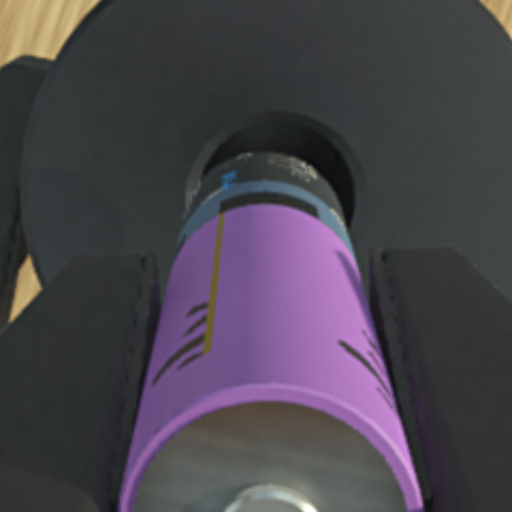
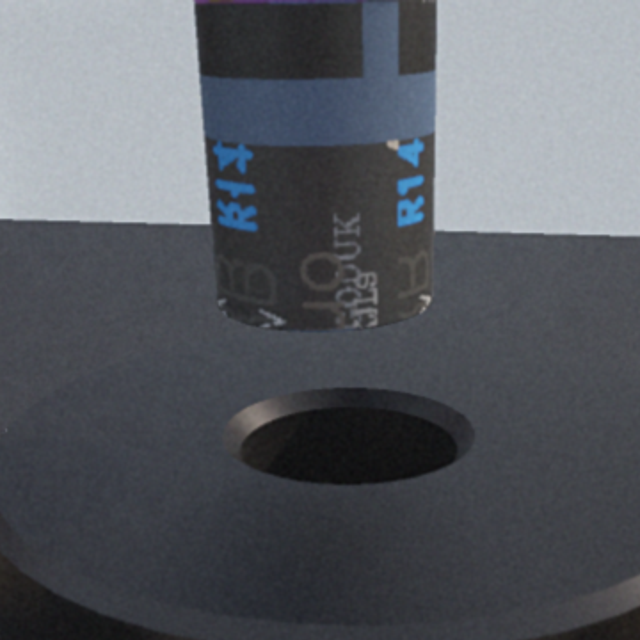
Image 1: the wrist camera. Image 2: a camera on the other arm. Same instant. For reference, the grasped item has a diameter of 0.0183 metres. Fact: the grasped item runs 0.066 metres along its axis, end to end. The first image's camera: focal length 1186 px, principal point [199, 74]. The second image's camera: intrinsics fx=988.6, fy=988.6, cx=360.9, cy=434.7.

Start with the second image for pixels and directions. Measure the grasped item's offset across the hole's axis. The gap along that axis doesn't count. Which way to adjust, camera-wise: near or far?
Far.

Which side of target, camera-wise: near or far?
Near.
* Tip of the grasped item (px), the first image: [262, 230]
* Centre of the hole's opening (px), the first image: [277, 201]
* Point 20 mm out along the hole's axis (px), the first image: [283, 246]
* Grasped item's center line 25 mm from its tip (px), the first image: [264, 304]
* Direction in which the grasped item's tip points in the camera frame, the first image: [0.05, -0.15, 0.99]
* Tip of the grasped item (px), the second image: [325, 302]
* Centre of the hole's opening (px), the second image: [348, 430]
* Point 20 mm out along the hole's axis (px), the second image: [347, 206]
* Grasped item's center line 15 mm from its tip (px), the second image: [319, 117]
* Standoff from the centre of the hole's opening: 12.1 mm
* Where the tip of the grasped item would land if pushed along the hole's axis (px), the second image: [327, 434]
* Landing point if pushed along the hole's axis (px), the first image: [260, 204]

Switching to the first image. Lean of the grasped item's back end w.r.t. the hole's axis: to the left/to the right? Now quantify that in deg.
1° left

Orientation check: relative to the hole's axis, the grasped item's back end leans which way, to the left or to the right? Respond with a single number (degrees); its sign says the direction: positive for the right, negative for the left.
-1
